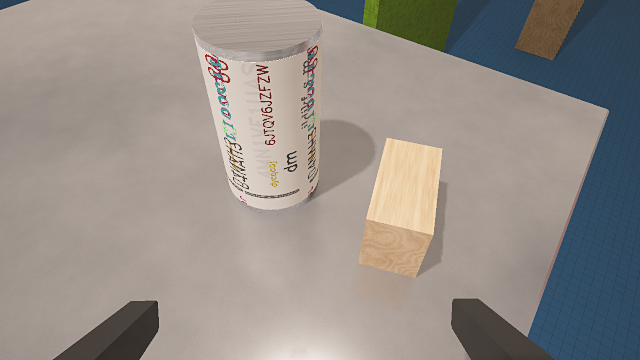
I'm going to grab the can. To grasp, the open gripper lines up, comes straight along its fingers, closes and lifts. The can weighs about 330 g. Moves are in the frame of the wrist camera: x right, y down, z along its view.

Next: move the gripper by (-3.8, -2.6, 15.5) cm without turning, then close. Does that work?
No.
